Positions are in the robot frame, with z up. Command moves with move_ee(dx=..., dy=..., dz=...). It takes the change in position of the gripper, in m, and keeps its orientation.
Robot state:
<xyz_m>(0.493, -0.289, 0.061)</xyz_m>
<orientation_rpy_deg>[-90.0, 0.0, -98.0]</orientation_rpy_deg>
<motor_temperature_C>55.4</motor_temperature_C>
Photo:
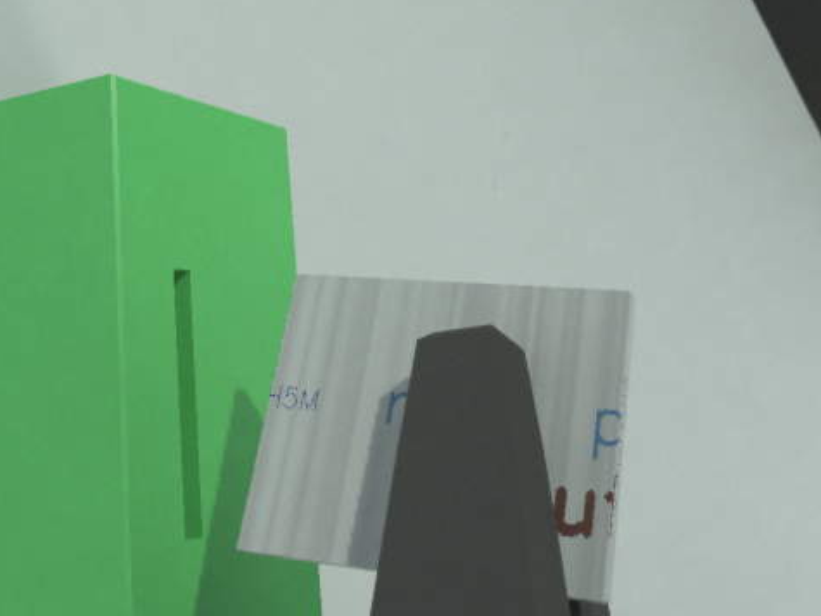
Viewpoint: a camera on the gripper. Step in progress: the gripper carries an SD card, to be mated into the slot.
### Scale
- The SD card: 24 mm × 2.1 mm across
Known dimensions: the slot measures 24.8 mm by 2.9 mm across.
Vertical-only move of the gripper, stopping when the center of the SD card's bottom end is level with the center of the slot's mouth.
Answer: move_ee(dx=0.000, dy=0.000, dz=-0.012)
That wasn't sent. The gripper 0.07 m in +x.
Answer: move_ee(dx=0.070, dy=0.000, dz=0.000)
